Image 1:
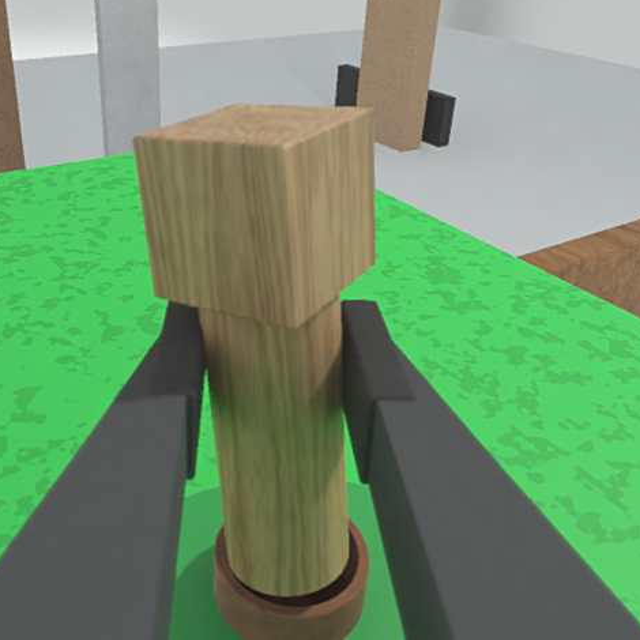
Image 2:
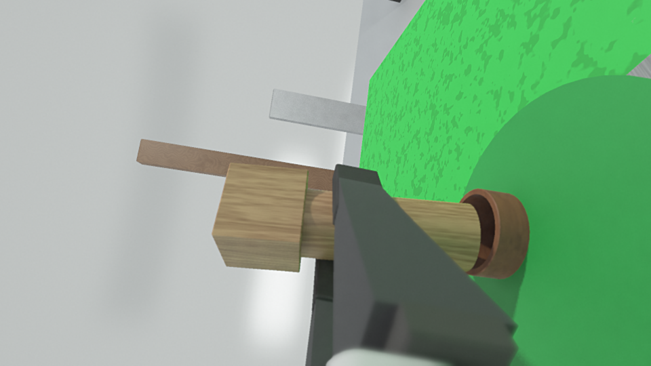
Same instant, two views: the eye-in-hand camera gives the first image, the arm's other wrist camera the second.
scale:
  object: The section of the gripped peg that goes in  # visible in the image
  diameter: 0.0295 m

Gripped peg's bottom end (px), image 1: x=287, y=548
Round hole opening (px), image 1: x=291, y=548
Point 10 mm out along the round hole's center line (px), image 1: x=293, y=520
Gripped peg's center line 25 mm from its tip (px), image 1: x=281, y=464
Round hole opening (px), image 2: x=471, y=231
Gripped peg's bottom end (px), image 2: x=465, y=237
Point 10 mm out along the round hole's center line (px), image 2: x=451, y=228
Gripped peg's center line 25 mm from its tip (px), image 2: x=408, y=232
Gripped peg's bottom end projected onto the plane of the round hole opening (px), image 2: x=474, y=238
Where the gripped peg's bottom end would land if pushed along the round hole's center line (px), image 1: x=286, y=561
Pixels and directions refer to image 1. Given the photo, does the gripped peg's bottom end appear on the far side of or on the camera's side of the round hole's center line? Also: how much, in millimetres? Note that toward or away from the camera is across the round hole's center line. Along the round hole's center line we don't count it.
4.0 mm to the camera's side
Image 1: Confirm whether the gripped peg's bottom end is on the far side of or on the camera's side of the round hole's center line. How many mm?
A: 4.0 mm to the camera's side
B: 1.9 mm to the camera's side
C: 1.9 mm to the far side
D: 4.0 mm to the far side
A
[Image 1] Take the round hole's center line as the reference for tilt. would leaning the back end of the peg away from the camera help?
no
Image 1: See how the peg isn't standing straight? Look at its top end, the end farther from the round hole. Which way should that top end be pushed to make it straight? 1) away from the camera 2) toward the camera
2
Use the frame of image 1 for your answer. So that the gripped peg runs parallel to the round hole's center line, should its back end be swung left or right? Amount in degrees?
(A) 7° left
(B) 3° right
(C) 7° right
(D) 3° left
C
